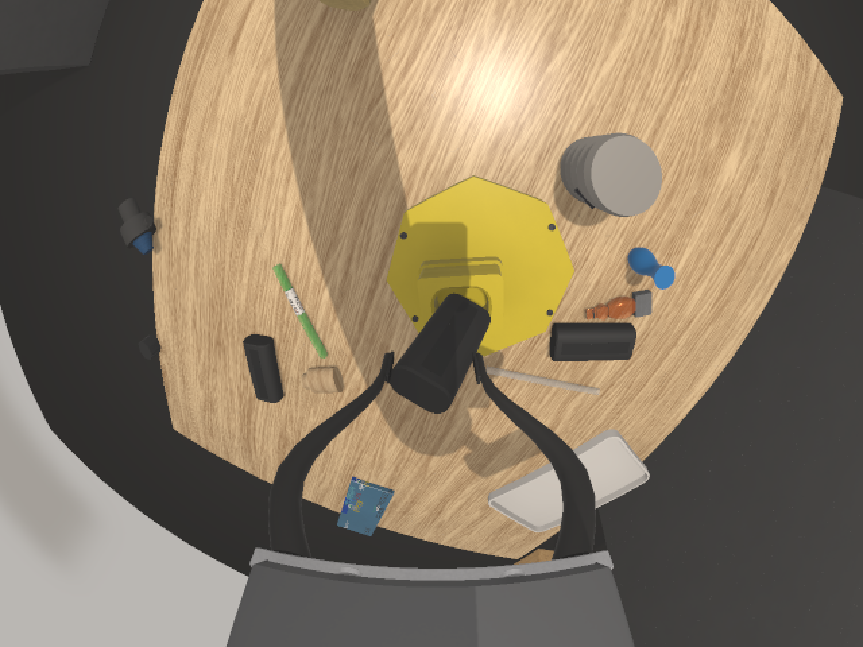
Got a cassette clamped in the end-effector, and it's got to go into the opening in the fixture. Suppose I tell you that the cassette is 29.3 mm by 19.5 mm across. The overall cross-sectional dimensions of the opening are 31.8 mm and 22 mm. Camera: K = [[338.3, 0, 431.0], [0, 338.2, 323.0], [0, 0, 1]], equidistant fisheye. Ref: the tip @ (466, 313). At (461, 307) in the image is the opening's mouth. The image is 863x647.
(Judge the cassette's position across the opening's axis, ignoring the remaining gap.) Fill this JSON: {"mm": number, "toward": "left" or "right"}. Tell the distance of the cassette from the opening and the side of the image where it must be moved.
{"mm": 3.0, "toward": "left"}
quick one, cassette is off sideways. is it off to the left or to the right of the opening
to the right
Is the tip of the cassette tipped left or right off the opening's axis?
right
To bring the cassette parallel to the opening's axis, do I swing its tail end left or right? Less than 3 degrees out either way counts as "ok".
right
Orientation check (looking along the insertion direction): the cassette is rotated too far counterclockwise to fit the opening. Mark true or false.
False
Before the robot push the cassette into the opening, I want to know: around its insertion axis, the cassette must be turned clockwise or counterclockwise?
Counterclockwise
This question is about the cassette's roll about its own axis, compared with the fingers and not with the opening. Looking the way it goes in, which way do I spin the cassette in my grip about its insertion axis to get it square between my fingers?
Counterclockwise
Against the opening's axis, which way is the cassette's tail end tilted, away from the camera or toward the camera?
away
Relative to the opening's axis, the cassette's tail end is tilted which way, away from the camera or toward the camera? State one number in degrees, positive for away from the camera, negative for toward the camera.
7
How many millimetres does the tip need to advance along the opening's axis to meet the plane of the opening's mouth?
4.0 mm
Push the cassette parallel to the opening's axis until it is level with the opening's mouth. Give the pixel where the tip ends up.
(466, 310)
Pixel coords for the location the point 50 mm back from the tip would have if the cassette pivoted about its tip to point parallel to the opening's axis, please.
(463, 362)
